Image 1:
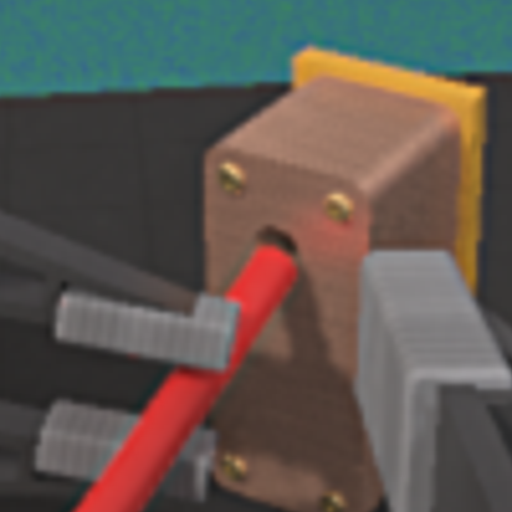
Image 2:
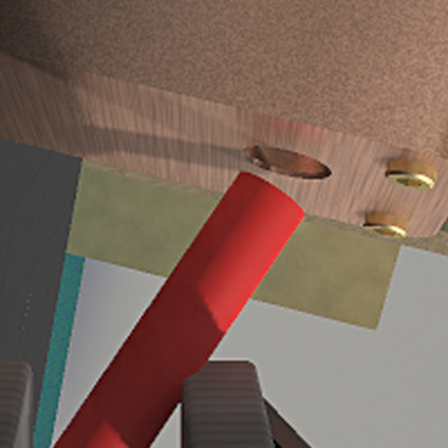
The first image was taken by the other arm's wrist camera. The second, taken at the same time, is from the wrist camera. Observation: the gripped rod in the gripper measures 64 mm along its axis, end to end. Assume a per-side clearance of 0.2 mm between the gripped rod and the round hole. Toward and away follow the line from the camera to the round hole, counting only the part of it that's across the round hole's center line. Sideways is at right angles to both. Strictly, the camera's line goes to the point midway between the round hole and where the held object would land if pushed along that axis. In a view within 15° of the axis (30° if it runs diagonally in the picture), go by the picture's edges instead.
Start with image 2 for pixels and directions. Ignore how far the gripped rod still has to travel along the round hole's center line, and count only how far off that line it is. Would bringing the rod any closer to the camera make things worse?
No

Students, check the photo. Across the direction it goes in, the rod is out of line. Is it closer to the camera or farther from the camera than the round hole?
Farther

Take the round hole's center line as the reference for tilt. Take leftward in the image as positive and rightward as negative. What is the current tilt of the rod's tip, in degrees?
-19°

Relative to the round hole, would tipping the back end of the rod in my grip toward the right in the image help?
Yes
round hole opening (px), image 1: (276, 251)
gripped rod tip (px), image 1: (276, 264)
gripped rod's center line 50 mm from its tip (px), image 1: (122, 491)
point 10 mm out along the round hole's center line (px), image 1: (244, 277)
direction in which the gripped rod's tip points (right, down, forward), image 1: [0.51, -0.65, 0.56]
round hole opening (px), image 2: (285, 163)
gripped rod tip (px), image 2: (271, 194)
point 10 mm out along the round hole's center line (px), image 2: (261, 257)
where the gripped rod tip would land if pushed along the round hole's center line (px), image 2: (279, 166)
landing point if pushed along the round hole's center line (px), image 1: (285, 257)
